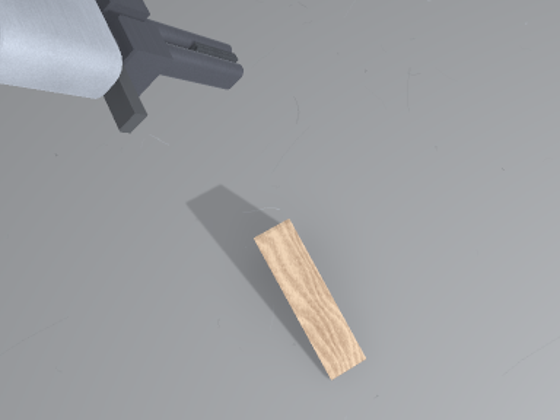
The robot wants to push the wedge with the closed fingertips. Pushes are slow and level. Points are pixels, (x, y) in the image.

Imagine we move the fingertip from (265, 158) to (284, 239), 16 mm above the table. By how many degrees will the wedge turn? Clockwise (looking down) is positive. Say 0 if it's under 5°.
0
